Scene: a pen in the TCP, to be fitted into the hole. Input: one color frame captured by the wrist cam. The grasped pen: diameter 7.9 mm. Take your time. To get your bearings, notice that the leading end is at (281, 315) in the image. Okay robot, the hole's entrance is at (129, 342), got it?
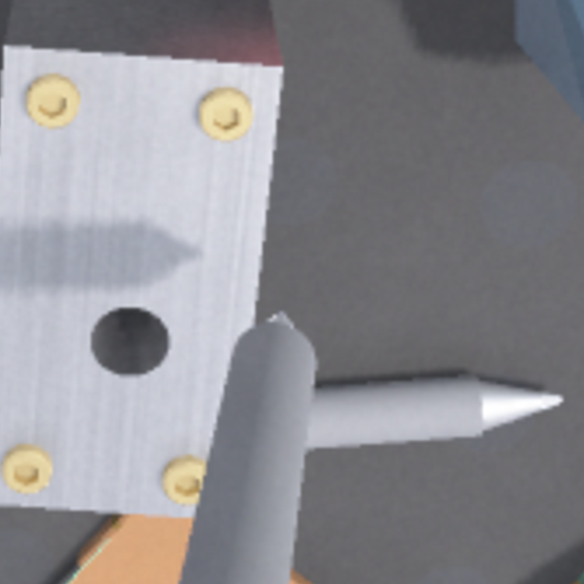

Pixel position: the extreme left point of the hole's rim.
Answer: (90, 344)
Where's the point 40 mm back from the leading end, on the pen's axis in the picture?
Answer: (246, 516)
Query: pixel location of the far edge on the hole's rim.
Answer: (132, 376)
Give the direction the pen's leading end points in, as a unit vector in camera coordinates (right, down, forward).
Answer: [0.15, -0.22, 0.96]
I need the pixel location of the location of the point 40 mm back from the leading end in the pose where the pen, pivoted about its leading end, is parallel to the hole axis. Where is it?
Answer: (319, 570)
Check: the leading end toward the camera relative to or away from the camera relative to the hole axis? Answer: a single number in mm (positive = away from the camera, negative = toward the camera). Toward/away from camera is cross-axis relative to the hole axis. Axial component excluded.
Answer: -12.4
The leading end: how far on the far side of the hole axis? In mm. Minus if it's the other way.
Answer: -12.4
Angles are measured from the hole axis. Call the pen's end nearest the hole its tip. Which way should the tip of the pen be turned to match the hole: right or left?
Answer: Left
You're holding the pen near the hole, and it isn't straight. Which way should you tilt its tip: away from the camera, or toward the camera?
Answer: toward
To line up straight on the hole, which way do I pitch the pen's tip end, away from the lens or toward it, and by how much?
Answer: Toward the lens, 7°
